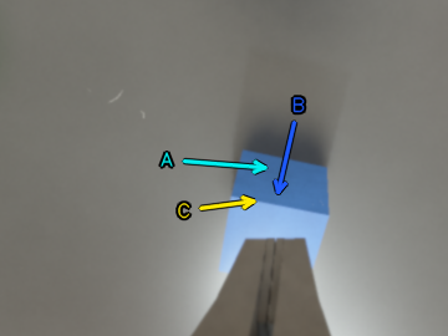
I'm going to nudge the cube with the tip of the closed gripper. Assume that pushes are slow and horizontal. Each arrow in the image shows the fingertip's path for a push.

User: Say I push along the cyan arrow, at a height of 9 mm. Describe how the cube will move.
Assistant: It slides, and turns clockwise by about 35° (seen from above).
